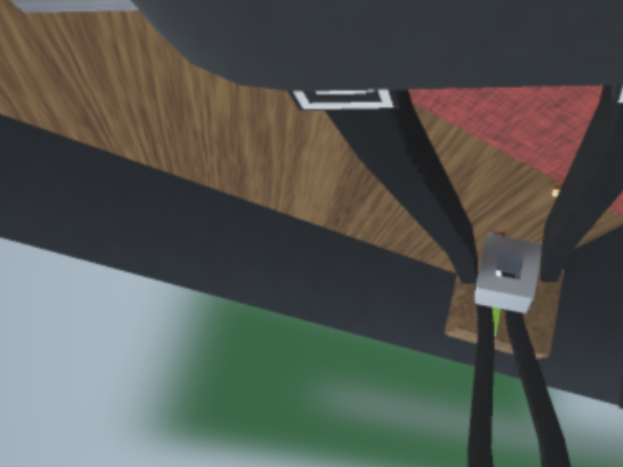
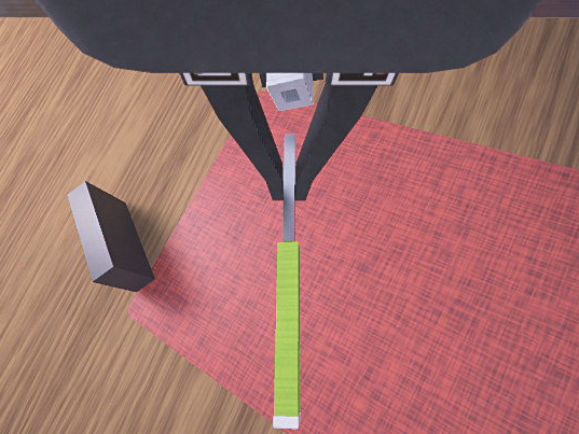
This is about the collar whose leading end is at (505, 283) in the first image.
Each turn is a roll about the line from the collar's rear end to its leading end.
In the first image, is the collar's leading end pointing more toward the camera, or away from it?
away

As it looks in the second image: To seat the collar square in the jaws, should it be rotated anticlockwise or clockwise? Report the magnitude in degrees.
clockwise, 11°

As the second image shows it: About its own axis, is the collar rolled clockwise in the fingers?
no
